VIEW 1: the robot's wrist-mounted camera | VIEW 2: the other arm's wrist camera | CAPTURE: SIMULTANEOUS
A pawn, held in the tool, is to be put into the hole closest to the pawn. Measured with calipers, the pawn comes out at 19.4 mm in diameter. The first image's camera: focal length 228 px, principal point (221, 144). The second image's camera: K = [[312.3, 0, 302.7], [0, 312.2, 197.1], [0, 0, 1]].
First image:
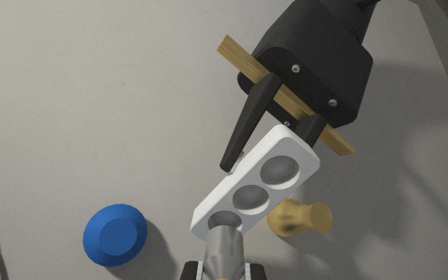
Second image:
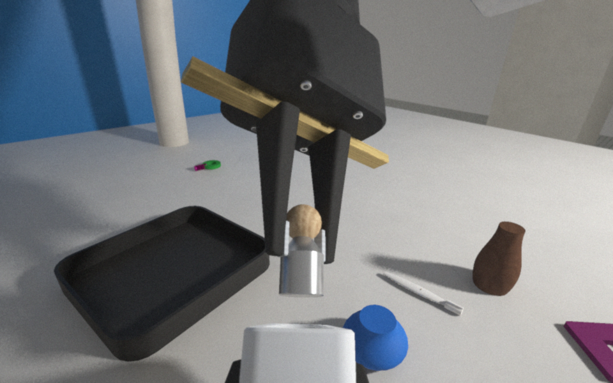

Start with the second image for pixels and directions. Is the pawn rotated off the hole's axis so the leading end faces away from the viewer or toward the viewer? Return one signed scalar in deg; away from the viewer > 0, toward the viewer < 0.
0
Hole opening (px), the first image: (225, 224)
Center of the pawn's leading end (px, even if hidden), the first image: (224, 238)
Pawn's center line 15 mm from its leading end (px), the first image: (224, 264)
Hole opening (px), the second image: (299, 324)
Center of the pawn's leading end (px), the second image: (301, 296)
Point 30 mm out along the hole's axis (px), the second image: (301, 253)
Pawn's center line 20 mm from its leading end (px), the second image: (302, 249)
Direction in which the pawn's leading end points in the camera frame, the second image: [-0.02, 0.93, -0.37]
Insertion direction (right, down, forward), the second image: [-0.03, 0.93, -0.36]
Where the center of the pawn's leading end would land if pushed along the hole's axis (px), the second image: (300, 324)
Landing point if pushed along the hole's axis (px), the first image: (225, 222)
